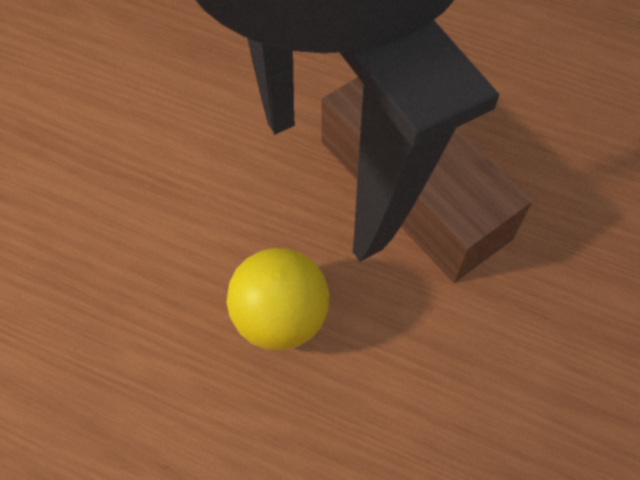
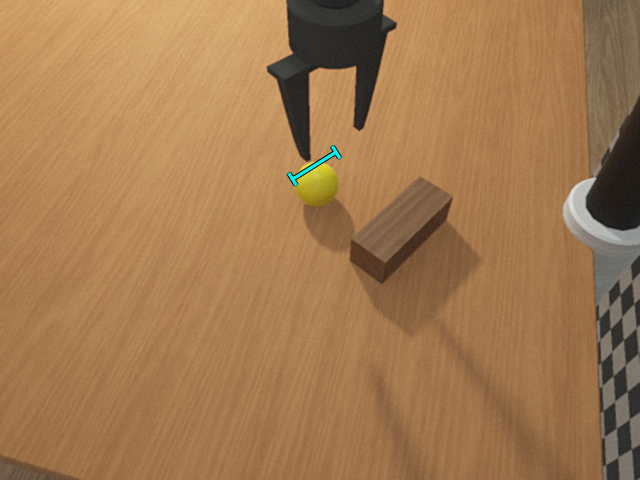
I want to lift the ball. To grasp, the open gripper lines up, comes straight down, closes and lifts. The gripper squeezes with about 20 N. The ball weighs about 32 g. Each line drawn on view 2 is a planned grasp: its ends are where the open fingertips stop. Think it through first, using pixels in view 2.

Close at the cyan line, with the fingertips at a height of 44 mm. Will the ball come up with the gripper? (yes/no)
Open fingertips: [292, 179] and [336, 152]
Way in: clear.
The fingers overlap it by 2 mm from their tips.
They meet a corner or a slope.
That's too steep for friction to hold.
Answer: no
